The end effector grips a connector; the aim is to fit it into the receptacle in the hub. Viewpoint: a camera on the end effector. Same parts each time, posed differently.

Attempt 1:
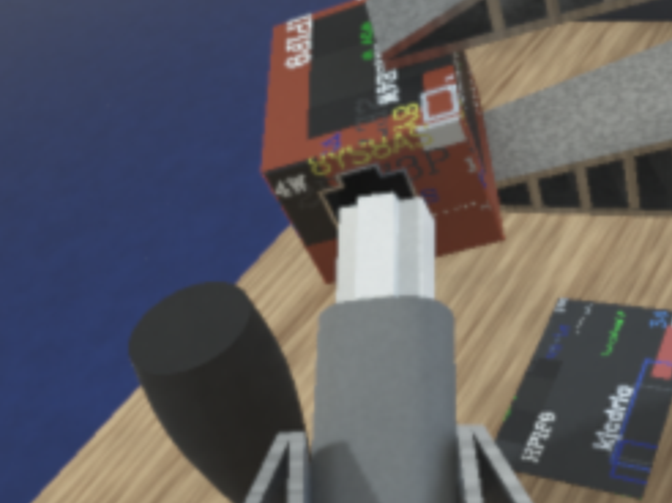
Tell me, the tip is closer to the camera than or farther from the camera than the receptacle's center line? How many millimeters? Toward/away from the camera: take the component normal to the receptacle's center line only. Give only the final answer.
0.7 mm closer

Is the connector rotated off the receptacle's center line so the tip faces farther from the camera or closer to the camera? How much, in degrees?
17 degrees closer

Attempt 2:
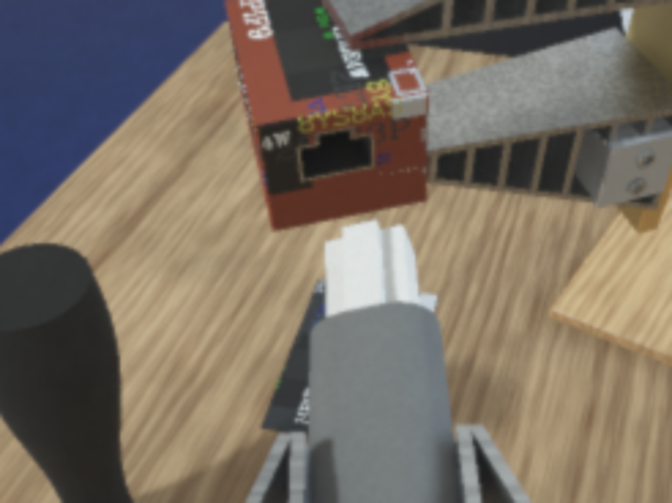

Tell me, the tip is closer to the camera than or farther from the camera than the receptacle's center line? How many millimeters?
4.3 mm closer

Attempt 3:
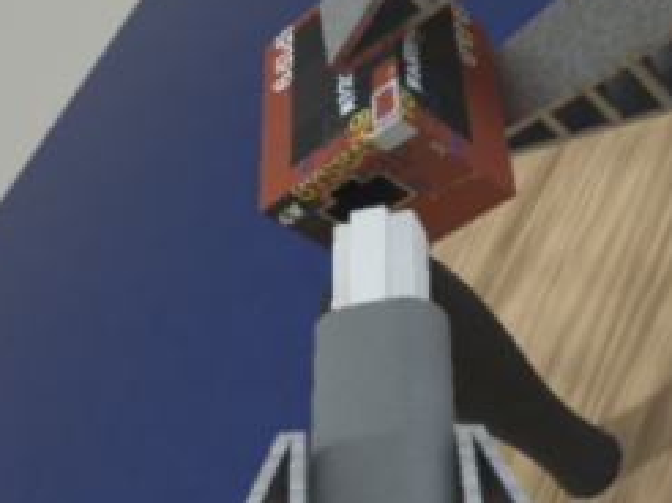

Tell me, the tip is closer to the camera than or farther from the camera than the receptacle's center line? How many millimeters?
0.8 mm closer

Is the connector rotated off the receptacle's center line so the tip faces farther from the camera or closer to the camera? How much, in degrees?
2 degrees closer

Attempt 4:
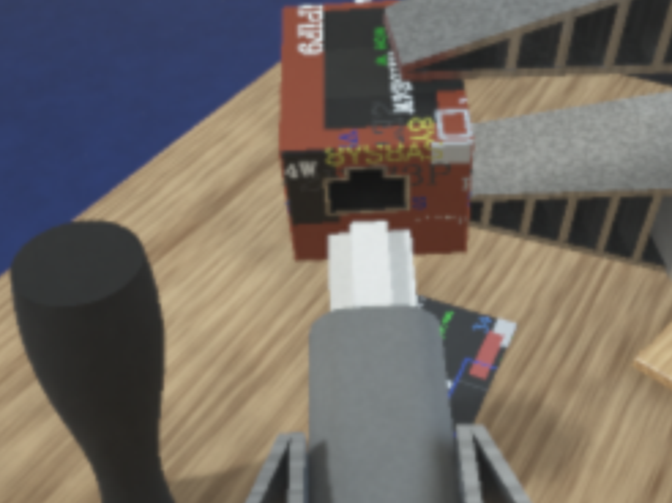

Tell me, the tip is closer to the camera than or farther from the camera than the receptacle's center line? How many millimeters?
0.0 mm

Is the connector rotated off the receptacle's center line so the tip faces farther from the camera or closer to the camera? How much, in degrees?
0 degrees

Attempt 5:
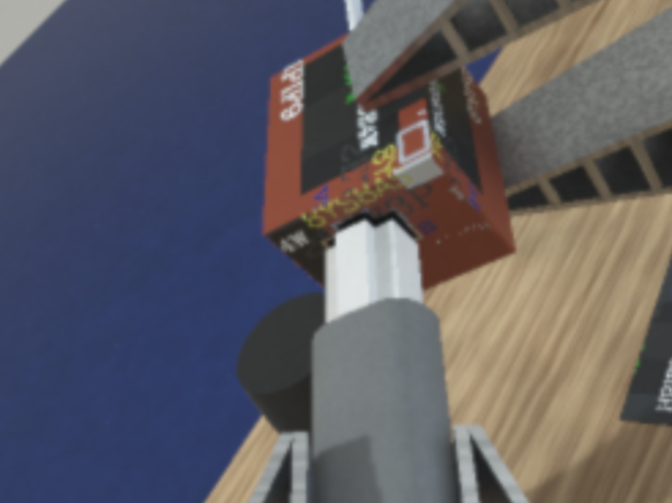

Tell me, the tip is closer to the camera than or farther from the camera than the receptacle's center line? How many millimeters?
0.1 mm closer

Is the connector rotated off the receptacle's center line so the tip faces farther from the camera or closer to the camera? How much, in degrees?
0 degrees

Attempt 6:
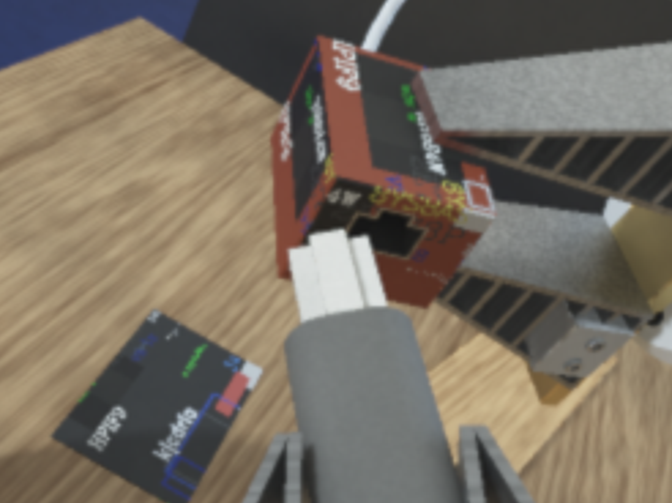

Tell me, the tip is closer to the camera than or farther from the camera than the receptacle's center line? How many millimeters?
9.7 mm closer

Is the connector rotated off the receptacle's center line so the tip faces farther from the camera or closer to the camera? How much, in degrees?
1 degree farther

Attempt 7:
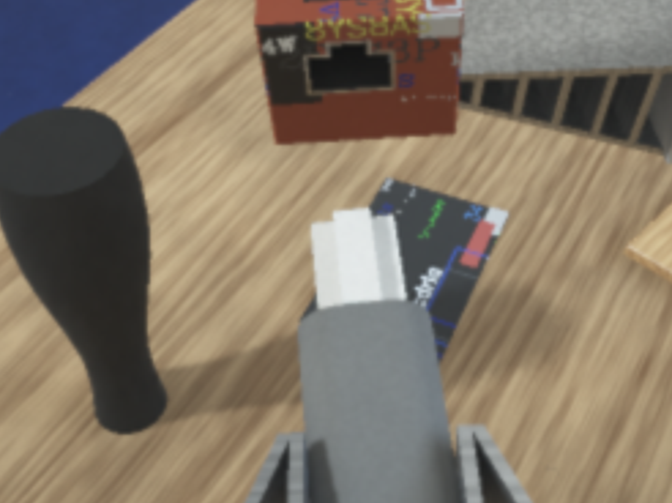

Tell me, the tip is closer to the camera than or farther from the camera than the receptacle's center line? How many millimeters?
12.2 mm farther

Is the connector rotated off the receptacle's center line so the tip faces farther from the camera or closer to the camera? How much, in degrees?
0 degrees

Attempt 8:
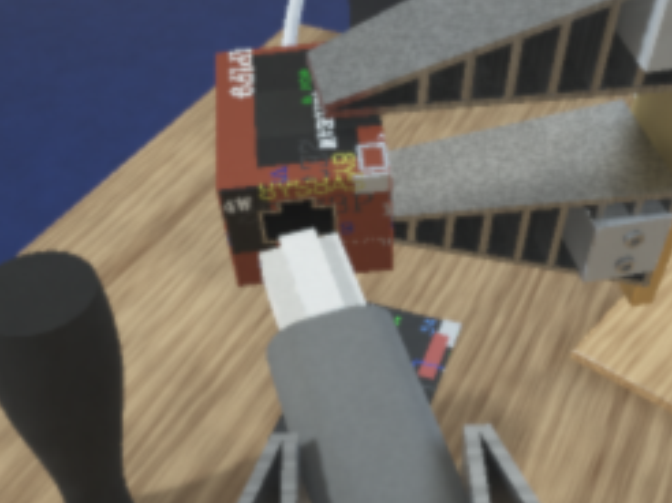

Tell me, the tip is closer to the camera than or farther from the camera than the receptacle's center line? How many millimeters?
13.3 mm closer

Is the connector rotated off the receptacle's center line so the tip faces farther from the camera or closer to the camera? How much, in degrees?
0 degrees
